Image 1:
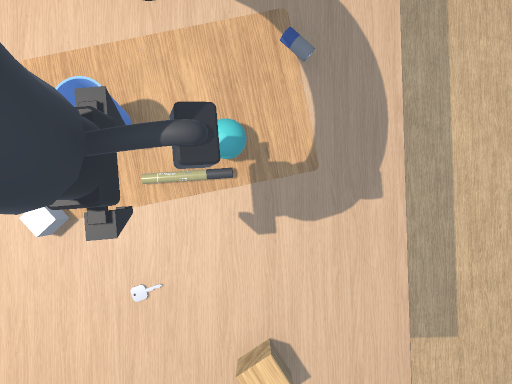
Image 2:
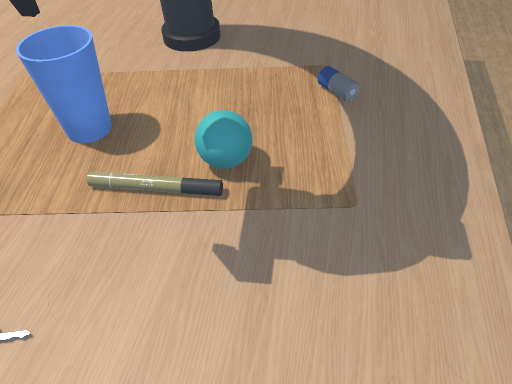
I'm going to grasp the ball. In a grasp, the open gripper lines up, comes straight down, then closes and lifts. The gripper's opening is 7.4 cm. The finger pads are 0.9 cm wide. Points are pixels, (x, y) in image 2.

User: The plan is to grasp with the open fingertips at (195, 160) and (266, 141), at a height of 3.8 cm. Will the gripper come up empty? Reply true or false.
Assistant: true
